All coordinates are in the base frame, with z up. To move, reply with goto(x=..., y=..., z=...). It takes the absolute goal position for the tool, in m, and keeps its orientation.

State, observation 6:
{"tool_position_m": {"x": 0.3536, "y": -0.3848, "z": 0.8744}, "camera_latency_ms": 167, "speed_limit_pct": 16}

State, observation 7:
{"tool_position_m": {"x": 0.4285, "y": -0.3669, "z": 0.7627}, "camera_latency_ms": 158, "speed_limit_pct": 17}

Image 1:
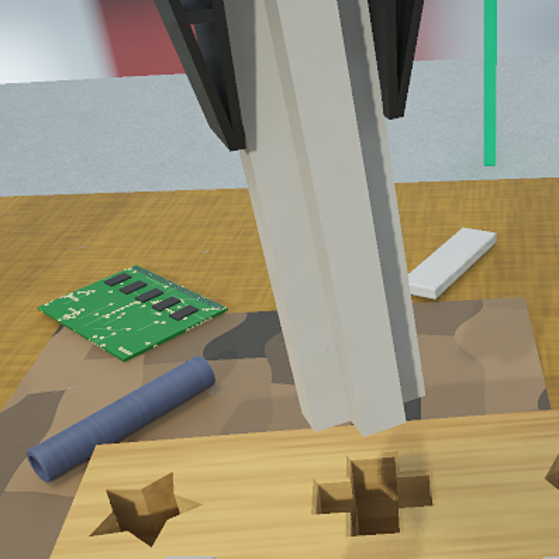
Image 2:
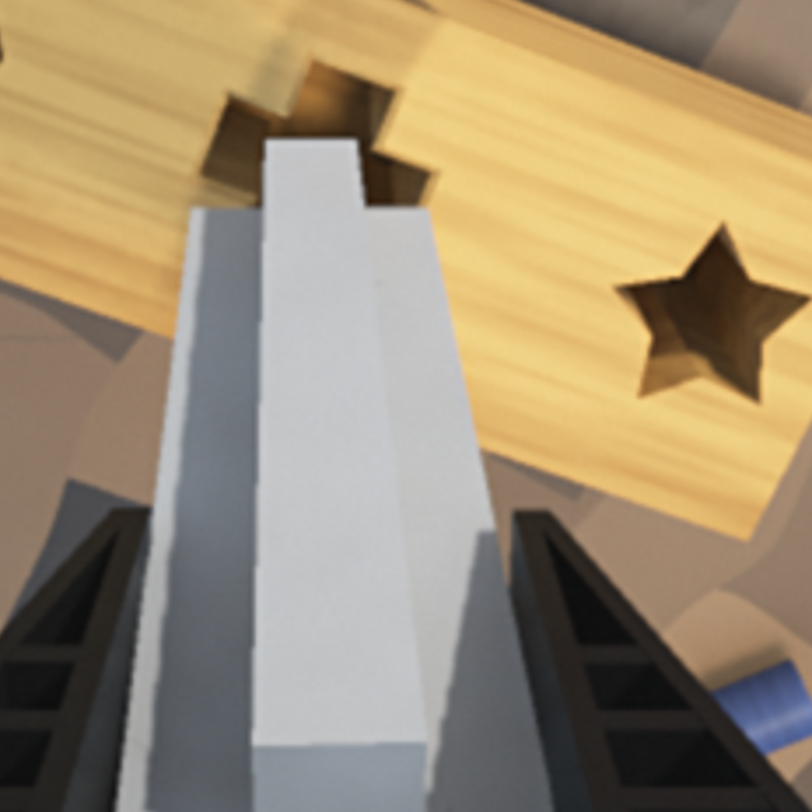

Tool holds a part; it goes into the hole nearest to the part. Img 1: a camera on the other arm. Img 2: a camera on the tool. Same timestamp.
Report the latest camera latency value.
158 ms
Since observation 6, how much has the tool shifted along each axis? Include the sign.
{"x": 0.0749, "y": 0.0179, "z": -0.1117}
